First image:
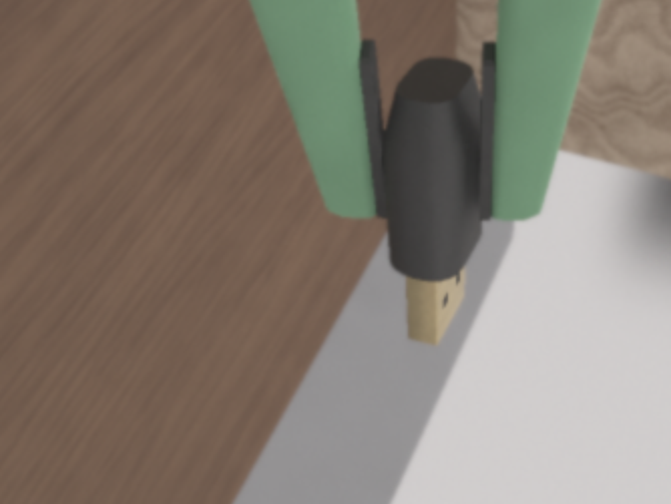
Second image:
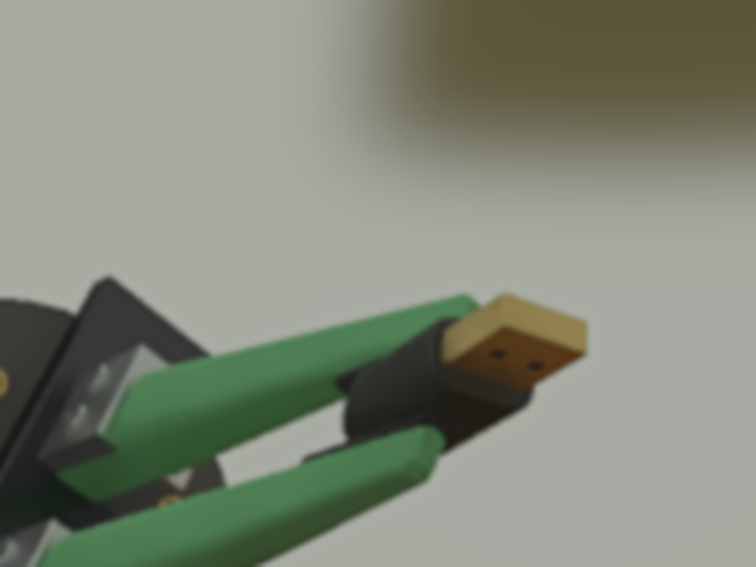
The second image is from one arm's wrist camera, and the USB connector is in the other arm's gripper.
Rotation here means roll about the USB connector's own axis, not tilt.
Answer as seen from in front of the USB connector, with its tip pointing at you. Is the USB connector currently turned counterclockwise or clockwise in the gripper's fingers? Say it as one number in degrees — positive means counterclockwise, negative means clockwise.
17
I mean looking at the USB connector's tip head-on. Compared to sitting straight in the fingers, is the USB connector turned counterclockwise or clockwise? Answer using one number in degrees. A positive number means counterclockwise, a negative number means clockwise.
17
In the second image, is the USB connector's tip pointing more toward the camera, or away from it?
Toward
